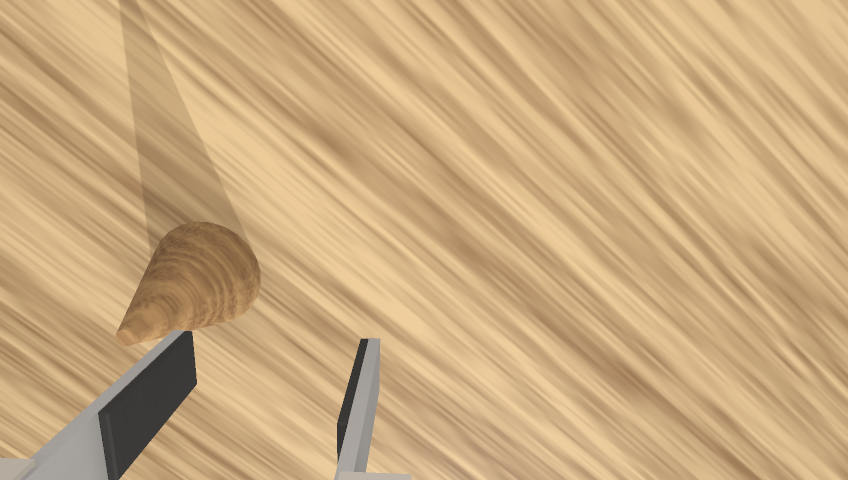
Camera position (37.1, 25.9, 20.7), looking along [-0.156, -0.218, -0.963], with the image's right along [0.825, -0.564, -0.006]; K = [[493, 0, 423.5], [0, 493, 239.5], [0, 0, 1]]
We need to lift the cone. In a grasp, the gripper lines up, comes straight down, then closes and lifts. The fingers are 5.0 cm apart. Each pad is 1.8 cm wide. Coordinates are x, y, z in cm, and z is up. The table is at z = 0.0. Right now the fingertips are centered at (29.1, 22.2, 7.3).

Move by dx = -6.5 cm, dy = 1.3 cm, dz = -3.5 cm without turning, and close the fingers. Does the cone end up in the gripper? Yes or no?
No

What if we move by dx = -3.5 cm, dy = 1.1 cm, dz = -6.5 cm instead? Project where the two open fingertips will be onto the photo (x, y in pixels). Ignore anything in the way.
(184, 305) and (298, 309)

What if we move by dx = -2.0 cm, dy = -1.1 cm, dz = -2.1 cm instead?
(200, 379) and (340, 385)
